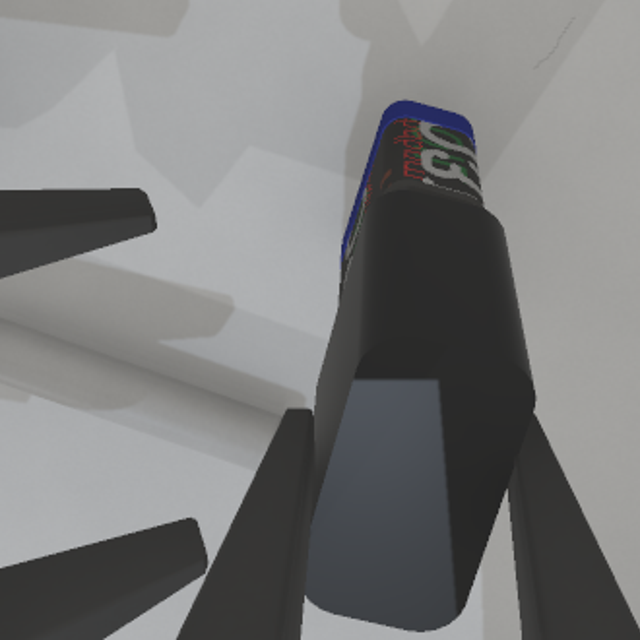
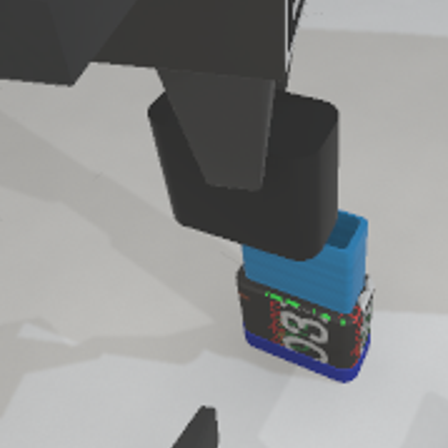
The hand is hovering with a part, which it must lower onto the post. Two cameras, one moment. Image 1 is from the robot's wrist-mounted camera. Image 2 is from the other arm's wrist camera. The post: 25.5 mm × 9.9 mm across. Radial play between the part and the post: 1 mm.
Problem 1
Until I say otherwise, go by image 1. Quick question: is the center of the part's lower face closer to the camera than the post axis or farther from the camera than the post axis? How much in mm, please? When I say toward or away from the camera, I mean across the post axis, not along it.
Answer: 9.3 mm closer

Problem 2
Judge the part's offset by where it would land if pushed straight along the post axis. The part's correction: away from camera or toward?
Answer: Away from the camera.

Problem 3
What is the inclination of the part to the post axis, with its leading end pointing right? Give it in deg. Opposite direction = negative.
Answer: 0

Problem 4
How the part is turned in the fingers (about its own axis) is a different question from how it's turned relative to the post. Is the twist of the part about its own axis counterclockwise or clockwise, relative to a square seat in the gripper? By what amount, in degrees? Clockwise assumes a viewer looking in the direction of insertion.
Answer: 15° clockwise

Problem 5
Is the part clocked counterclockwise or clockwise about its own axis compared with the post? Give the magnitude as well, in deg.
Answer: 2° counterclockwise

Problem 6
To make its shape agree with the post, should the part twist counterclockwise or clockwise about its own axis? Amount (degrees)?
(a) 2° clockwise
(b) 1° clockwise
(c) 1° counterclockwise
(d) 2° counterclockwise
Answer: a
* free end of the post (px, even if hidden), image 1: (411, 384)
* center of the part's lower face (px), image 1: (408, 317)
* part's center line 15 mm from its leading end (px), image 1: (410, 408)
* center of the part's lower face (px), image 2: (255, 214)
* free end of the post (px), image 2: (301, 217)
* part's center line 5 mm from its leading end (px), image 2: (253, 196)
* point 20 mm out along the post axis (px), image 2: (298, 141)
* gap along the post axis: 0.2 mm
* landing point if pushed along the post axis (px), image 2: (255, 214)
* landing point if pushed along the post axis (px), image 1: (408, 316)
